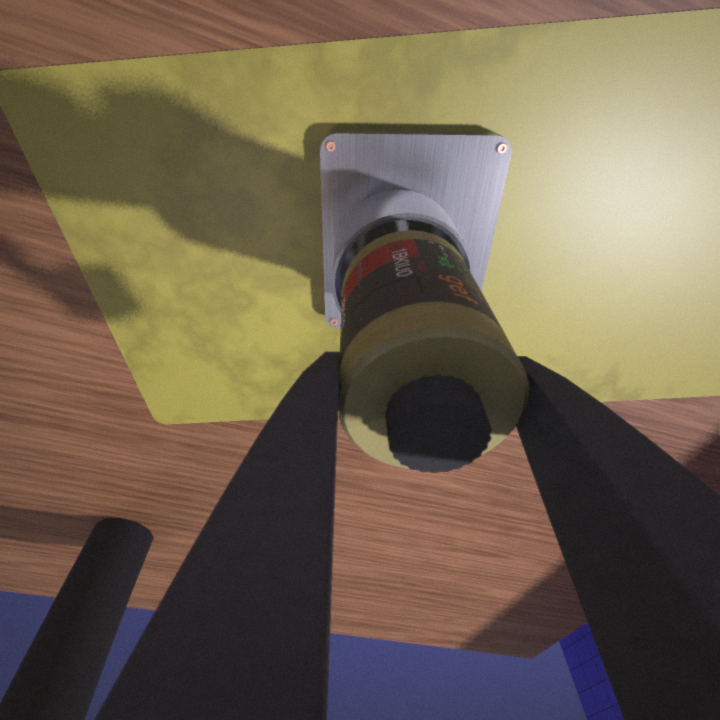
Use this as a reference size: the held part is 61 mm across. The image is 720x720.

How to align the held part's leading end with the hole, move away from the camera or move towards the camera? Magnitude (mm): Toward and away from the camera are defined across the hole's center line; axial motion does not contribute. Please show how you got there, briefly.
Leading end at (404, 291), hole at (402, 284)
Gap along the axis ≈ 3.9 mm
Pushed straight in, it lands at (404, 287)
Its miss has a component of 3.3 px away from the camera
Scale that way ≈ 1.83 px/mm
Offset = 3.3 / 1.83 = 1.8 mm
Final answer: 1.8 mm towards
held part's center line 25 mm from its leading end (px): (411, 317)
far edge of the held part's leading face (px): (415, 338)
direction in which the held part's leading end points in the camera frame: [0.00, -0.59, 0.81]
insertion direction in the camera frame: [0.00, -0.59, 0.81]
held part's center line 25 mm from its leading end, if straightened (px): (411, 317)
